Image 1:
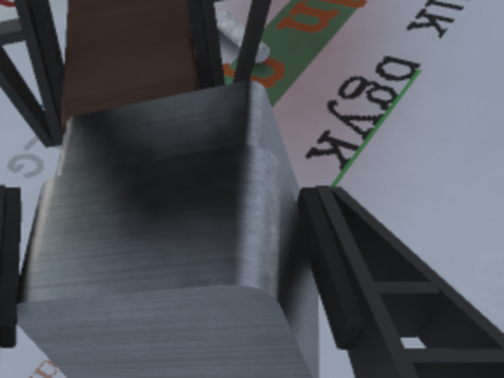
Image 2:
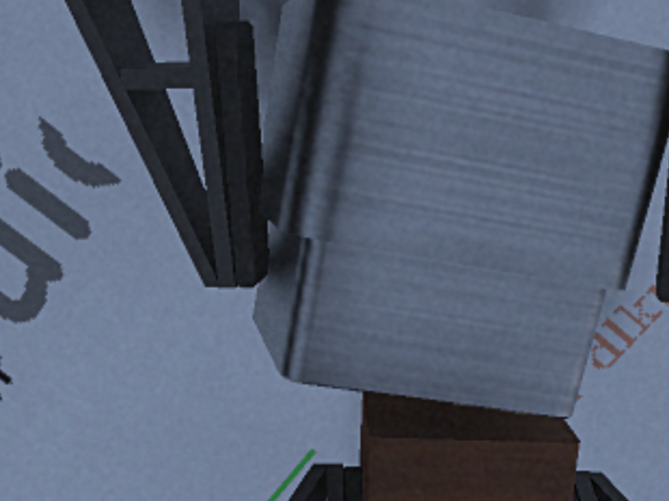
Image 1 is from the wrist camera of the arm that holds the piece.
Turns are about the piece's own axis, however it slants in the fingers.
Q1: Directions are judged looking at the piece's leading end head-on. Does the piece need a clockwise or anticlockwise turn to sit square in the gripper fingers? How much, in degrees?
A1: 26° anticlockwise
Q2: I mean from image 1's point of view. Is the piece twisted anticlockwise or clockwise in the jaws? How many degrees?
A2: 26° anticlockwise
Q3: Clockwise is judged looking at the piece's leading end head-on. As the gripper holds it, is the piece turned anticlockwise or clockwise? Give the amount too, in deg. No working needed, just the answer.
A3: 26° clockwise
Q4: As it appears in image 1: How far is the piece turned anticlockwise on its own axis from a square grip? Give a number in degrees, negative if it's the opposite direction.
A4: 26
